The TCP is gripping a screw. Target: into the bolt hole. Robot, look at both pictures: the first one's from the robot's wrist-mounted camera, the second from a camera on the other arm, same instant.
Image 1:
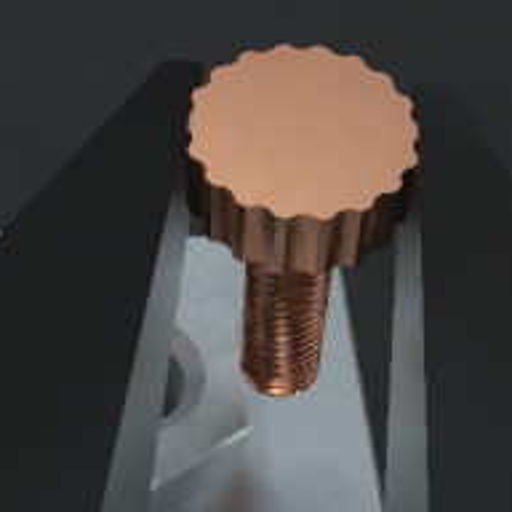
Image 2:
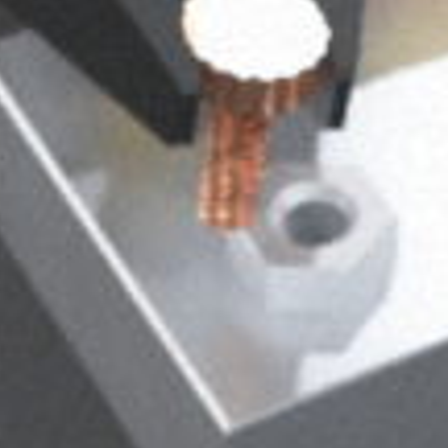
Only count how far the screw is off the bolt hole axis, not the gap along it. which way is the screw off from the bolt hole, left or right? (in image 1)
right

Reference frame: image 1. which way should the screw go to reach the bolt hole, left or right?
left

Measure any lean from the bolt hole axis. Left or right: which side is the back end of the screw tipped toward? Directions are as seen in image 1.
Left

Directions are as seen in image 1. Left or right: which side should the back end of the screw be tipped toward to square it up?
Right
